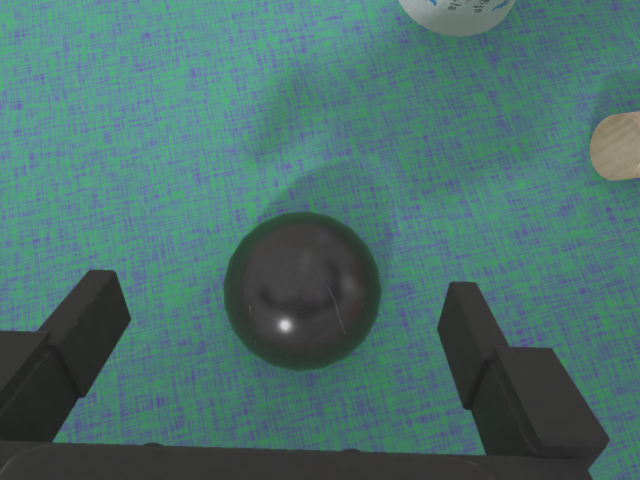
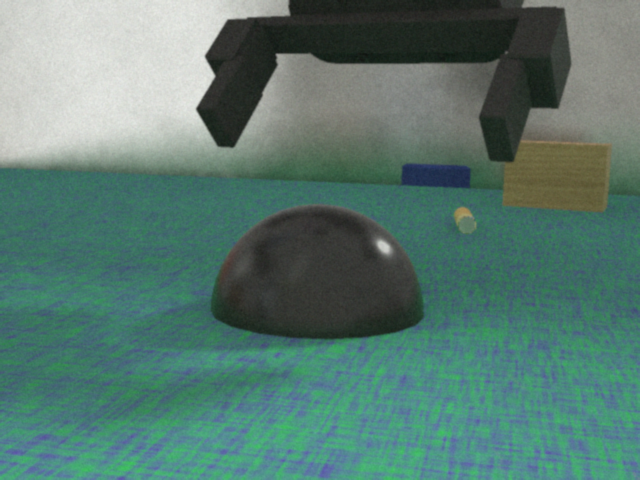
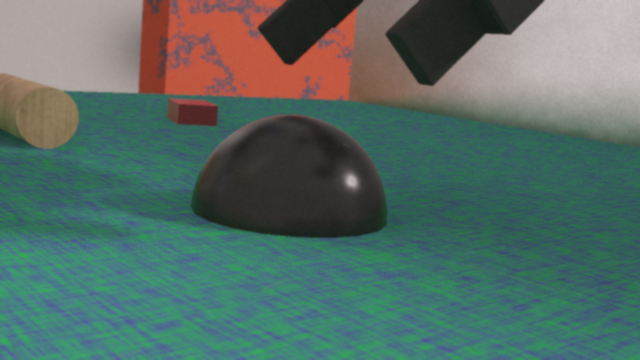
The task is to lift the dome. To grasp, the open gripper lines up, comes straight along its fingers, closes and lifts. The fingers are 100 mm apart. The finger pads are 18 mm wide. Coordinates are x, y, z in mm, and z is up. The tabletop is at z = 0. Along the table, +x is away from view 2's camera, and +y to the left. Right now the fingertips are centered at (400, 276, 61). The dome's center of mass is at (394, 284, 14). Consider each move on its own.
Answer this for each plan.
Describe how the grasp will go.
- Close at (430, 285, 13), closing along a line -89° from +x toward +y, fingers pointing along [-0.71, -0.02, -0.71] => It slips out as the fingers close.
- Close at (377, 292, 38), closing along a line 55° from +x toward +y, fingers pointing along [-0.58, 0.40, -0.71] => It slips out as the fingers close.
